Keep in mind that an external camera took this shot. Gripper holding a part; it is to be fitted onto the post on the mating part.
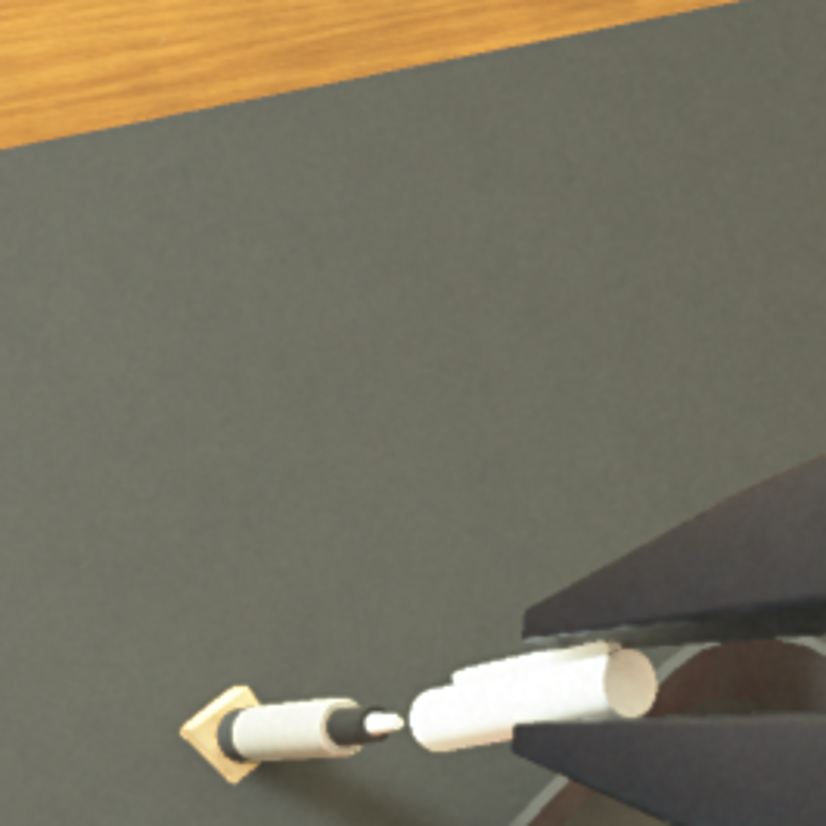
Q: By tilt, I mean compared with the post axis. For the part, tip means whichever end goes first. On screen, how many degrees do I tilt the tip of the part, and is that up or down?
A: 4°, up
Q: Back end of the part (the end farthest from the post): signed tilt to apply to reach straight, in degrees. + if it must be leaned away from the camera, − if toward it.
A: -5°
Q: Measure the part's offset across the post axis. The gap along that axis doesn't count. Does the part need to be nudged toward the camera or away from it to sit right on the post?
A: Toward it
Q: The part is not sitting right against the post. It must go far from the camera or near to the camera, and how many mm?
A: Near to the camera, by 2.1 mm.
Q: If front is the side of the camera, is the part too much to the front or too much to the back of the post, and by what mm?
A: Too much to the back, 2.1 mm.
